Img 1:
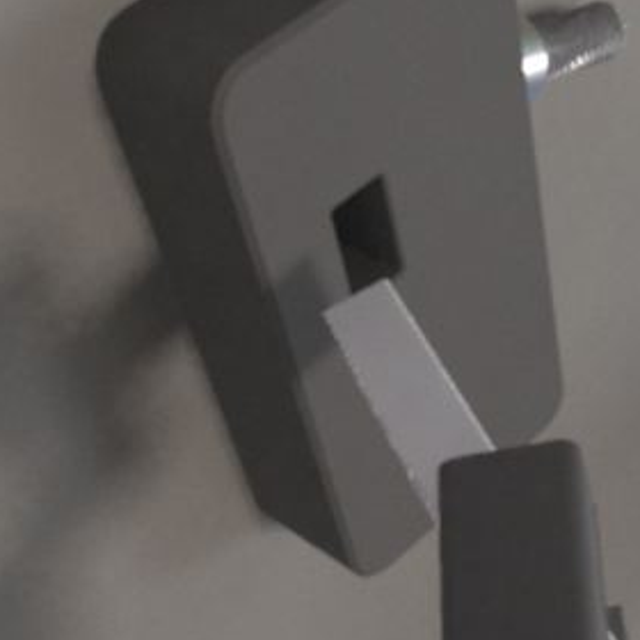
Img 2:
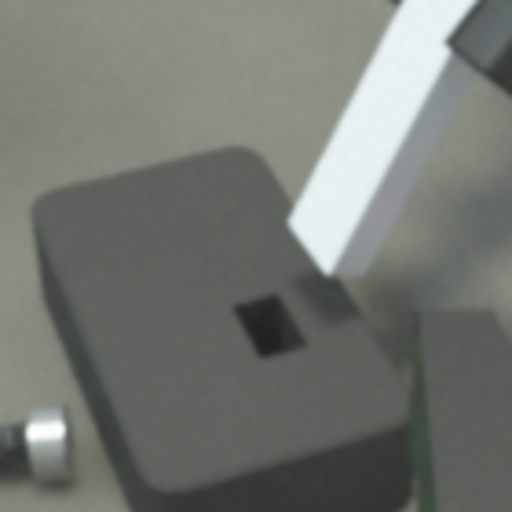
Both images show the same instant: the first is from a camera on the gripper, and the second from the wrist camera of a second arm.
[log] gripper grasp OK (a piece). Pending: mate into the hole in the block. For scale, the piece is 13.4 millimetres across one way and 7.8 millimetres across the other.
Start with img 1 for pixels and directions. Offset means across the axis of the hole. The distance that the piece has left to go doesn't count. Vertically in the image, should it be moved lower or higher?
Higher
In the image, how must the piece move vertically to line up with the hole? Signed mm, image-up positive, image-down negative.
+9.4 mm
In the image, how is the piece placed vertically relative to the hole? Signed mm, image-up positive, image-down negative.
-9.4 mm
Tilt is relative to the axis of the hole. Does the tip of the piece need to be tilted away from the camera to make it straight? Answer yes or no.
no
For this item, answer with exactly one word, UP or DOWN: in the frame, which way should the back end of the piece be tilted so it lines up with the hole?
UP
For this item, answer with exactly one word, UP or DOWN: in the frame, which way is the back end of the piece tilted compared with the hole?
DOWN
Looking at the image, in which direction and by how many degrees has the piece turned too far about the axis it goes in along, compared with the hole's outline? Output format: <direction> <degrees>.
counterclockwise 8
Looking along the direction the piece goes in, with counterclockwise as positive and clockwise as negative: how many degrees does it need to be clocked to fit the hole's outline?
-8°
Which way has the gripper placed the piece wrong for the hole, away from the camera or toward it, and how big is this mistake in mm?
Toward the camera, 5.5 mm.
